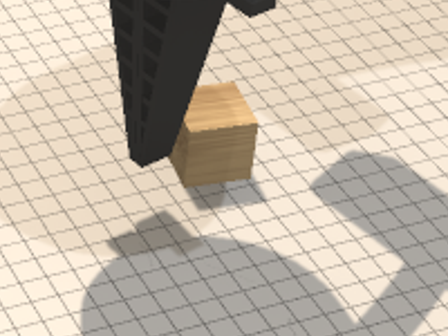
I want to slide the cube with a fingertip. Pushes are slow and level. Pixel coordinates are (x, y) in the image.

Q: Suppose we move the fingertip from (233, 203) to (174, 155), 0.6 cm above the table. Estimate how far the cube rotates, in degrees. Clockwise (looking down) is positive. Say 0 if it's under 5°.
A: 46
